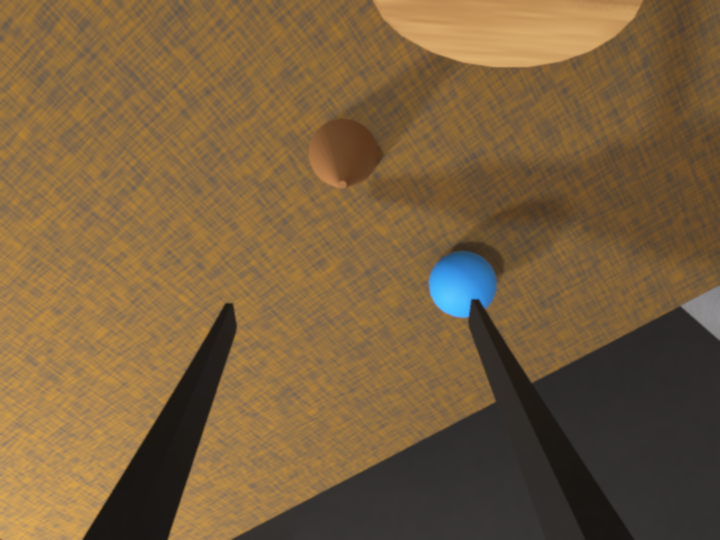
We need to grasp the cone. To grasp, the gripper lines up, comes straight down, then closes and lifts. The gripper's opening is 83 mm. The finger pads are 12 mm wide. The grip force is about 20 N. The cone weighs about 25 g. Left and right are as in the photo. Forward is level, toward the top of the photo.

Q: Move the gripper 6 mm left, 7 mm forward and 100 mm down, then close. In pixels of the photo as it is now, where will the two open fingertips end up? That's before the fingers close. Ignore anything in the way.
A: (262, 196) and (416, 194)

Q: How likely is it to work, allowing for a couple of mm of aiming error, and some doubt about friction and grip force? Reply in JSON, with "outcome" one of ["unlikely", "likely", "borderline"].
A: {"outcome": "unlikely"}

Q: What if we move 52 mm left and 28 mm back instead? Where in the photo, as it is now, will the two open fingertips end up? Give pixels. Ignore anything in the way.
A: (106, 377) and (325, 373)

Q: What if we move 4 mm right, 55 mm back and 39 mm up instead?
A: (244, 514) and (488, 508)

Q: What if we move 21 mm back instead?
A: (244, 361) and (464, 357)

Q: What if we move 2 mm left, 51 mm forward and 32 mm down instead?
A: (229, 146) and (460, 144)

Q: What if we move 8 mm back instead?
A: (238, 332) and (467, 328)

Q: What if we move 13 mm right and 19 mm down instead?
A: (279, 286) and (491, 282)

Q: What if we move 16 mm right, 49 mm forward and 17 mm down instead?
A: (275, 163) and (522, 160)
